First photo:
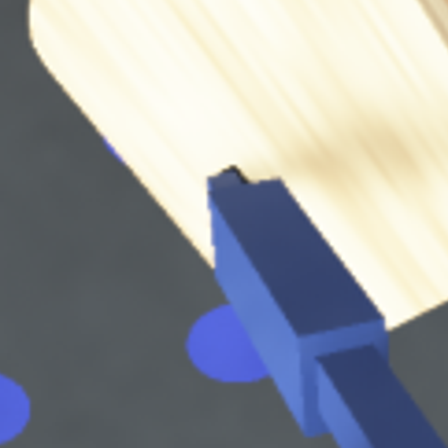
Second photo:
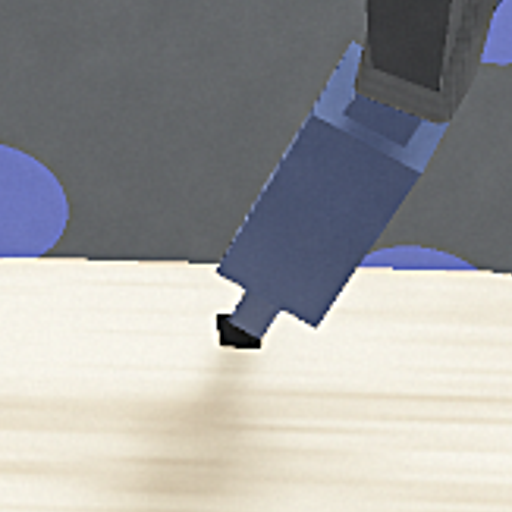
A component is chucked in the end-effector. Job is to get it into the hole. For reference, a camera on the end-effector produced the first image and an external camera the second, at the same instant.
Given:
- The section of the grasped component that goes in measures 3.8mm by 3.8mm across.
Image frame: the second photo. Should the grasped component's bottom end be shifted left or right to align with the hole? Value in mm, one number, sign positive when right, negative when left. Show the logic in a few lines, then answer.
Leading end at [252, 316], hole at [239, 331]
Gap along the axis ≈ 1.6 mm
Pushed straight in, it lands at [249, 326]
Its miss has a component of 9.3 px right
Scale that way ≈ 10.33 px/mm
Offset = 9.3 / 10.33 = 0.9 mm
Final answer: -0.9

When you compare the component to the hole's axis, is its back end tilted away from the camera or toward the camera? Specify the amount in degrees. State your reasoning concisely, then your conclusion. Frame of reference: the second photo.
Leading end at [252, 316]
30 mm back along its center line: [332, 192]
If it were straight, that would be at [299, 115]
The difference has a component of 57.8 px toward the camera
At about 7.74 px/mm, that's 57.8 / 7.74 = 7.5 mm
Its back end leans asin(7.5 / 30) = 14° that way, so its leading end points away from the camera
Final answer: Toward, 14°

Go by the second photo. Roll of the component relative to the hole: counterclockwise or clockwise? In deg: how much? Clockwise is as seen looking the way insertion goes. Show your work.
Across its leading end, its midline runs from [235, 307] to [269, 326]
Matched to the hole, that would run from [233, 315] to [271, 317]
So it's rolled about 28° clockwise
Final answer: Clockwise, 28°

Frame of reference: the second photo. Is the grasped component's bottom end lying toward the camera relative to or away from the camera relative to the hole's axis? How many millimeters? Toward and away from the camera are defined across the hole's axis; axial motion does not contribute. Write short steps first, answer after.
The second photo: leading end at [252, 316], hole at [239, 331]
The first photo: leading end at [221, 186], hole at [229, 183]
Let g be the gap along the axis, d the offset away from the second photo's camera, and s the offset to the right in the second photo
s ≈ 0.9 mm
In the second photo it looks 1.7 mm out along the axis: 0.65 g + 0.76 d = 1.7
In the first photo it looks -1.0 mm across the axis (right is positive): -0.98 d - 0.21 s = -1.0
Solving: g = 1.6 mm, d = 0.8 mm
Final answer: Away, 0.8 mm

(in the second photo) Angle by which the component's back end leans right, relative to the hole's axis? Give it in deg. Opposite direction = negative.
9

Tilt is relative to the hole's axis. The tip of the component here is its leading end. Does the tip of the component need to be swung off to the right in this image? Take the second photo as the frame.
Yes.
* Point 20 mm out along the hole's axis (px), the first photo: [238, 284]
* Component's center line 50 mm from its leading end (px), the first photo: [350, 385]
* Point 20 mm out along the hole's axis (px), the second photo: [270, 200]
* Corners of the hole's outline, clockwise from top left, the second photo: [215, 313], [258, 315], [263, 348], [219, 347]
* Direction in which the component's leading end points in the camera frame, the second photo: [-0.04, 0.46, 0.88]
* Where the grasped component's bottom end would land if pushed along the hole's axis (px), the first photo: [220, 179]

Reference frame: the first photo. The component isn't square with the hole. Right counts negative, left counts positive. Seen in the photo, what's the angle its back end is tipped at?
-12°

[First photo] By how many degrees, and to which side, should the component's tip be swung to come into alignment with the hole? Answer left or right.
12 degrees, right

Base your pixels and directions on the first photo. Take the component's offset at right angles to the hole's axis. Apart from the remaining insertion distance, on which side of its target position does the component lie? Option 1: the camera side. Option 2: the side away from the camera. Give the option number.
1
